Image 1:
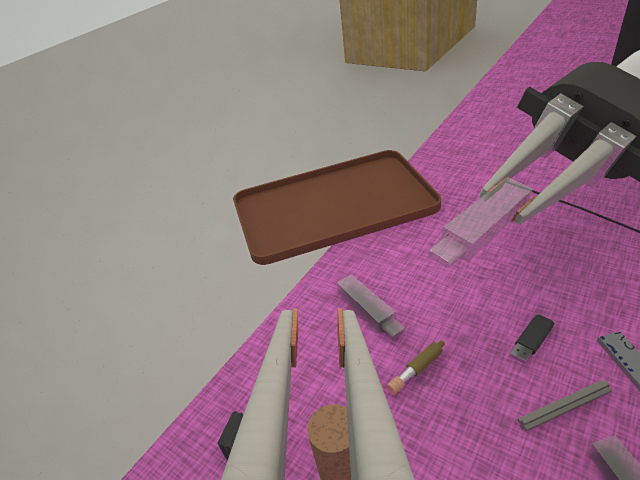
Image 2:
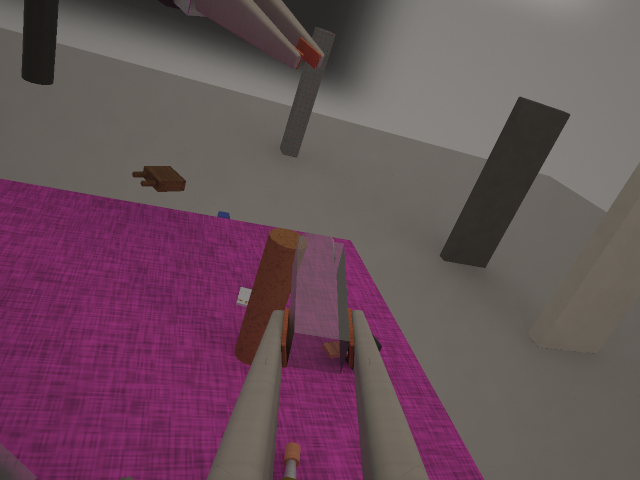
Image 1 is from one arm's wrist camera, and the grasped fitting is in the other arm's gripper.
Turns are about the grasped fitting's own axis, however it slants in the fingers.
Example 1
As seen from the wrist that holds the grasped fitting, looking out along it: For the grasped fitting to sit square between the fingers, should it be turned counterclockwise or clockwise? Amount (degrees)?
counterclockwise, 11.2 deg

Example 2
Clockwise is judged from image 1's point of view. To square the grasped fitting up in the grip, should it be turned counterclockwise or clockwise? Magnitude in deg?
clockwise, 11.2 deg

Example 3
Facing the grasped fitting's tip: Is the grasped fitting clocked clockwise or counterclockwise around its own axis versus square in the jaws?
counterclockwise

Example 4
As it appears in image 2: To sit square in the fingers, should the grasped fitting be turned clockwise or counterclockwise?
counterclockwise

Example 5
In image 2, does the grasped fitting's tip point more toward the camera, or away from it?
away
